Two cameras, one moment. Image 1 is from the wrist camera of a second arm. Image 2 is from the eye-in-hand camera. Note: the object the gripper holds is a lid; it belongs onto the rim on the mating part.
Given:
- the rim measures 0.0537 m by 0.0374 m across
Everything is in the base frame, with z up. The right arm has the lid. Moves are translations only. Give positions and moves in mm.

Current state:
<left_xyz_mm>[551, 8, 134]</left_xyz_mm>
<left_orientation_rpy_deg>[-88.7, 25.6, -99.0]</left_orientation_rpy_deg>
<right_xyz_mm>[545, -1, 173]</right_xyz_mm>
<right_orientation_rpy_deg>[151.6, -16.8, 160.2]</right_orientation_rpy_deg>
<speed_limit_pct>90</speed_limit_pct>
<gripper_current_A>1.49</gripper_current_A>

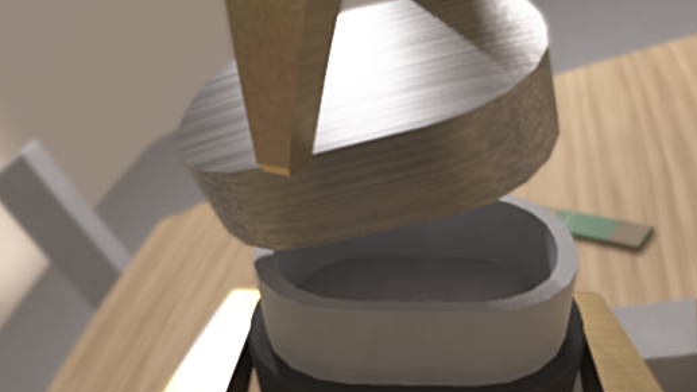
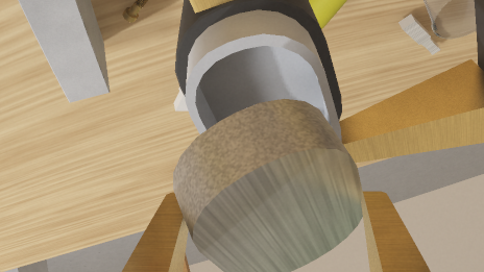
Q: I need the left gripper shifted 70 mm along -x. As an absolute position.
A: [481, 8, 134]
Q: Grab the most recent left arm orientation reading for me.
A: [-88.7, 25.6, -99.0]
